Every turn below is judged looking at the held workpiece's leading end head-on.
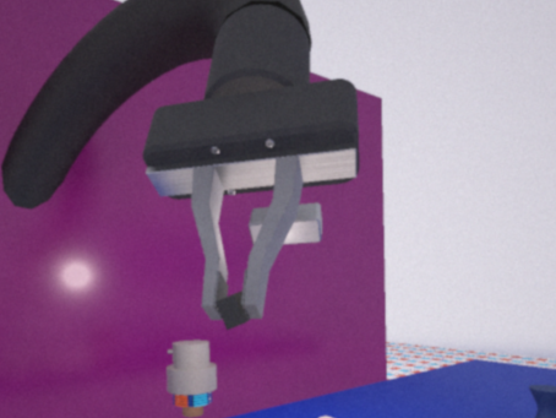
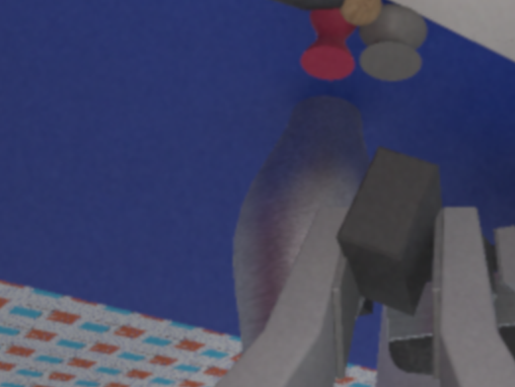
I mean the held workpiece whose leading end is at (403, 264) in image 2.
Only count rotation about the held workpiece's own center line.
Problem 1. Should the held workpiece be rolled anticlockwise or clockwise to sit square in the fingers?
clockwise
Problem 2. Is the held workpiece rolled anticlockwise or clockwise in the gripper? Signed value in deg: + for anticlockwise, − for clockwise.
20
